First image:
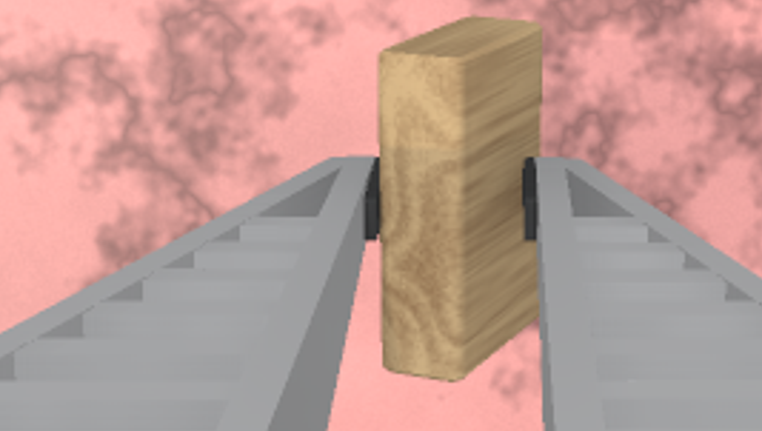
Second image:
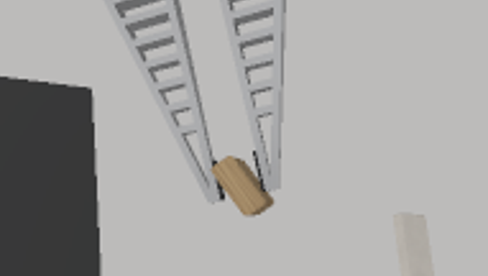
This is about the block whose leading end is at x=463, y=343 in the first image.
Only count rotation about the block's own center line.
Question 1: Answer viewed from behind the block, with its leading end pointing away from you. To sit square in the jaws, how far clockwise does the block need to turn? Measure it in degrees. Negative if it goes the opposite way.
-23
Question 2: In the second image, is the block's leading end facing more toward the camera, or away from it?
toward
